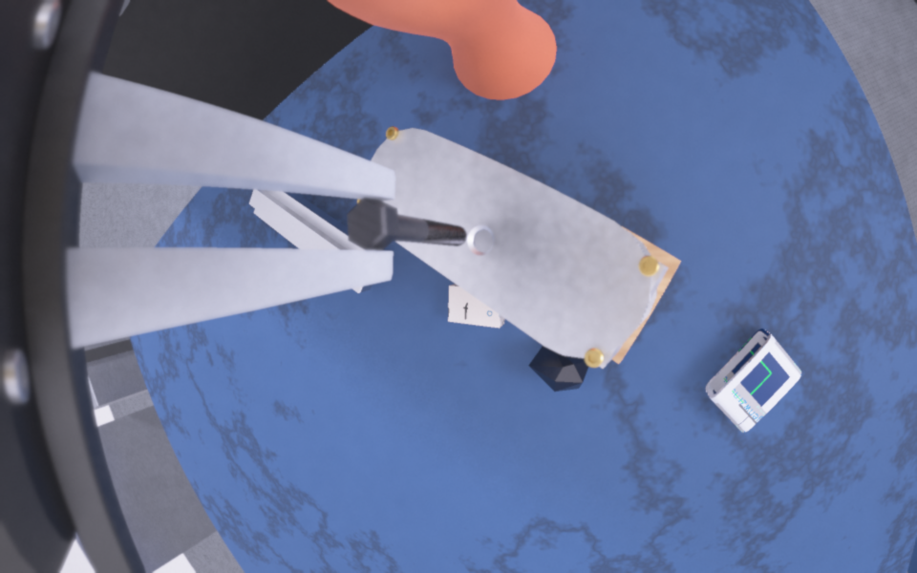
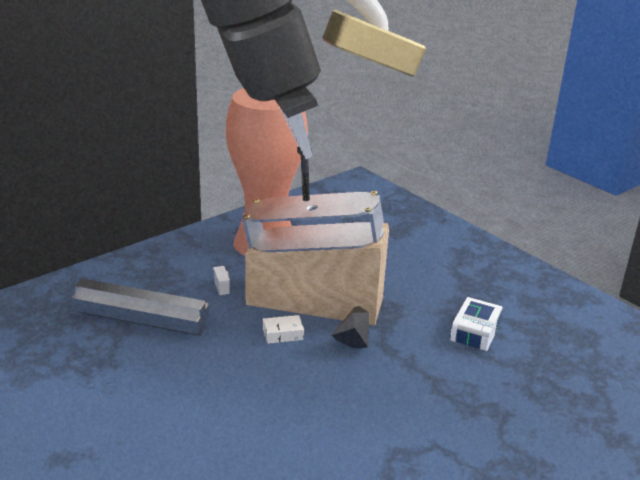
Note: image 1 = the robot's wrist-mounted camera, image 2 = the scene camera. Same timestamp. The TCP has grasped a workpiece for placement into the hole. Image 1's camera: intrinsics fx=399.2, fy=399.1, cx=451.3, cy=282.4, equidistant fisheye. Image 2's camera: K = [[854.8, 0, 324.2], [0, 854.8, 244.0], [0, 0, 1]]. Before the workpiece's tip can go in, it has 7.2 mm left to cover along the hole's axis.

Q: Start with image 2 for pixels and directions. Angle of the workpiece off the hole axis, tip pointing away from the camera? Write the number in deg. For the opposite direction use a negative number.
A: -0.4

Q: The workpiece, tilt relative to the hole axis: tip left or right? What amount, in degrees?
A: Left, 8.2°

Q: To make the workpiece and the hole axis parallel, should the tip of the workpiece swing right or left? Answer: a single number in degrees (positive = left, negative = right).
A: -8.2
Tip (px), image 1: (457, 236)
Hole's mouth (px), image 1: (480, 240)
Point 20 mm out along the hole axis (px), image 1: (442, 235)
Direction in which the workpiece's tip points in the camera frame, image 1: [0.43, -0.05, 0.90]
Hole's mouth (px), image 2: (312, 207)
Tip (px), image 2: (306, 200)
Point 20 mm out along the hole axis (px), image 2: (307, 184)
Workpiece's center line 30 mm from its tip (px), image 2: (304, 163)
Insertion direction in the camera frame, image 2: [0.17, 0.87, 0.46]
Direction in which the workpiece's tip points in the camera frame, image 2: [0.03, 0.89, 0.45]
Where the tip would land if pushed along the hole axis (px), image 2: (307, 208)
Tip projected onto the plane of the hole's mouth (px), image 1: (470, 237)
